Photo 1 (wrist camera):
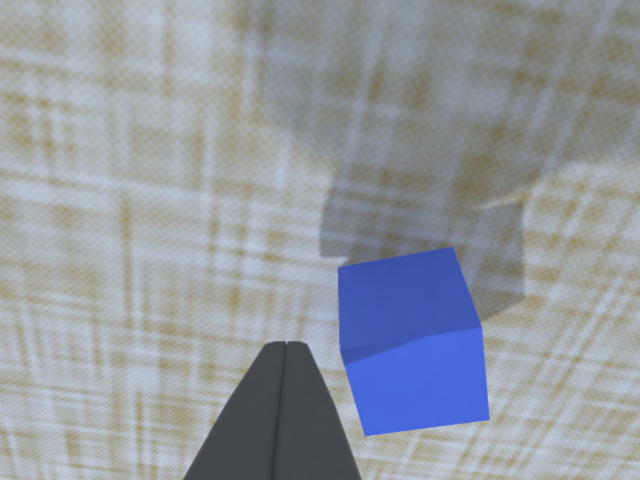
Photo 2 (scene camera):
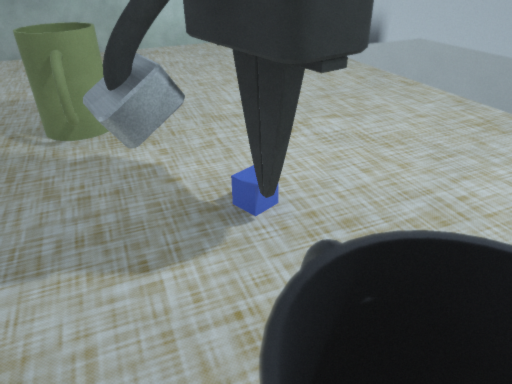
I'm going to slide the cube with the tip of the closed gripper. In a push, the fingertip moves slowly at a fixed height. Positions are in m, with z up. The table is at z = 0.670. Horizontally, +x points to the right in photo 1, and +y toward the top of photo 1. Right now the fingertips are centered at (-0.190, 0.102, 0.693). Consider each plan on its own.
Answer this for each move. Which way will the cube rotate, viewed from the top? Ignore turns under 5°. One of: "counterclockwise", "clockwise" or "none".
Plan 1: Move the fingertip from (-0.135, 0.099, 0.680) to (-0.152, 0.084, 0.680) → clockwise
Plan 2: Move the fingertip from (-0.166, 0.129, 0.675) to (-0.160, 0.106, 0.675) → clockwise
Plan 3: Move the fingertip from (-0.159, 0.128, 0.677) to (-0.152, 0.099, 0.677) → clockwise
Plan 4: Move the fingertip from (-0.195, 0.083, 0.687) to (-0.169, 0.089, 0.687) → counterclockwise
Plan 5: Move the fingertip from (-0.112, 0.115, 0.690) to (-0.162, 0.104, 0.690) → counterclockwise
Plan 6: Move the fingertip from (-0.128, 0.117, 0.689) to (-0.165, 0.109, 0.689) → counterclockwise
